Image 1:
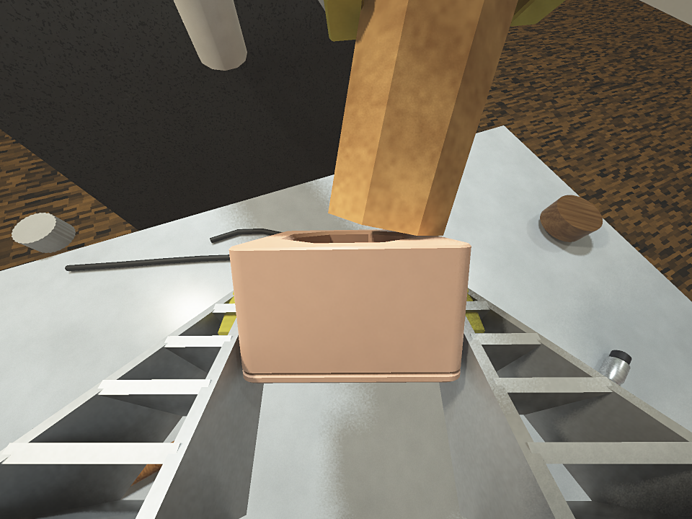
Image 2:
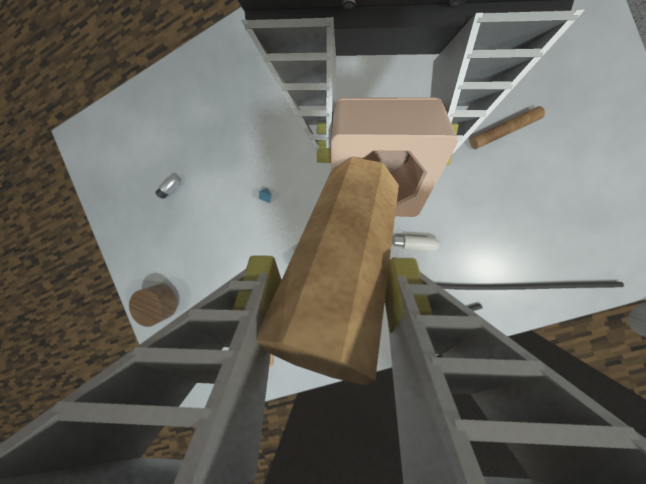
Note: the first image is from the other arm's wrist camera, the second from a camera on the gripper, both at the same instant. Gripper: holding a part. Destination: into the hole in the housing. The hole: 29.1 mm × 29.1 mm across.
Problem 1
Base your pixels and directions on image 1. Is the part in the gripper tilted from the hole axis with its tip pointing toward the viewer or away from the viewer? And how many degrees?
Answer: Away, 6°
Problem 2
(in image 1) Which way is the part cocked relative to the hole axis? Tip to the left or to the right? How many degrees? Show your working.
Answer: Tip at [383, 221]
30 mm back along its center line: [416, 81]
If it were straight, that would be at [385, 86]
The difference has a component of 29.0 px to the right
At about 4.67 px/mm, that's 29.0 / 4.67 = 6.2 mm
Its back end leans asin(6.2 / 30) = 12° that way, so its tip points to the left
=> Left, 12°
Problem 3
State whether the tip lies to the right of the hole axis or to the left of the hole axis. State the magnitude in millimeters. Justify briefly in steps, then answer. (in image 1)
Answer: Tip at [383, 221], hole at [349, 235]
Gap along the axis ≈ 3.4 mm
Pushed straight in, it lands at [383, 234]
Its miss has a component of 34.1 px to the right
Scale that way ≈ 3.98 px/mm
Offset = 34.1 / 3.98 = 8.6 mm
=> Right, 8.6 mm
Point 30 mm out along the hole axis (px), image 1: [347, 103]
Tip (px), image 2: [361, 189]
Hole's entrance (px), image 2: [382, 184]
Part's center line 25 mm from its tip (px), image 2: [348, 235]
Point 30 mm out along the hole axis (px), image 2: [388, 246]
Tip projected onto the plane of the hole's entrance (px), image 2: [361, 183]
